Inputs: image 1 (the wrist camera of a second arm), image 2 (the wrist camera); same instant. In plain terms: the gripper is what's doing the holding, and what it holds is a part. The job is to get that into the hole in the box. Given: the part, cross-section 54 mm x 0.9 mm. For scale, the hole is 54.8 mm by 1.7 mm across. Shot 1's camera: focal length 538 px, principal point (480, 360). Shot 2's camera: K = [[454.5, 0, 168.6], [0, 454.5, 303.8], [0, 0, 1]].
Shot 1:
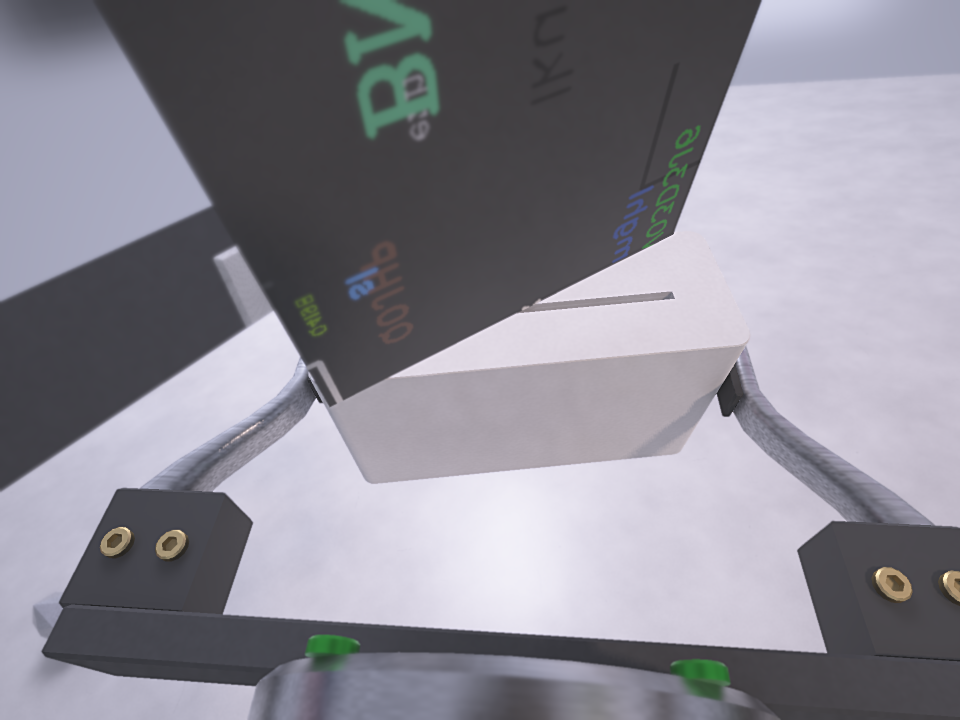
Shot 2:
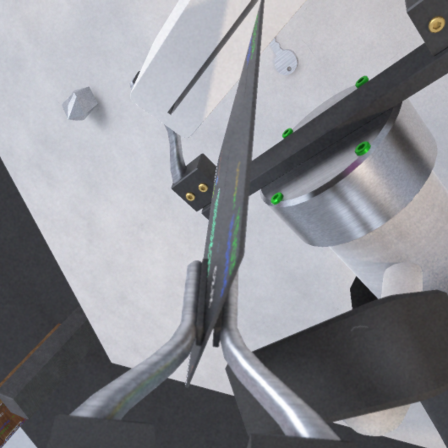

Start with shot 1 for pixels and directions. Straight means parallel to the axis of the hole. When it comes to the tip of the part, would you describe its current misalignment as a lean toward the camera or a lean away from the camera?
Away
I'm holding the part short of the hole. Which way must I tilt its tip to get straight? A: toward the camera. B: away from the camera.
A
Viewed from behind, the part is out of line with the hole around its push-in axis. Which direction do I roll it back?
Clockwise
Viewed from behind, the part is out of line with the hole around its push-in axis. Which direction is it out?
Counterclockwise
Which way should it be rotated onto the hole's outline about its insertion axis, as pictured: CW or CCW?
CW
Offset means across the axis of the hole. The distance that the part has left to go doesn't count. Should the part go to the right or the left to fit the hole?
It should go to the left.
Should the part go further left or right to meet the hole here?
left
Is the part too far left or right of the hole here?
right
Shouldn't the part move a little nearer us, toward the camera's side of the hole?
No
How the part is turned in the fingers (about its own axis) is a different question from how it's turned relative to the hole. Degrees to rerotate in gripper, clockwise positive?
-9°
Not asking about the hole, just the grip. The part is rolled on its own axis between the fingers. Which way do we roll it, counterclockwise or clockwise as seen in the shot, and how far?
Counterclockwise, 9°
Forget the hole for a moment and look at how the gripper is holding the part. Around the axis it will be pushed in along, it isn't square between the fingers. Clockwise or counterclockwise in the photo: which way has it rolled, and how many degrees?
clockwise, 9 degrees
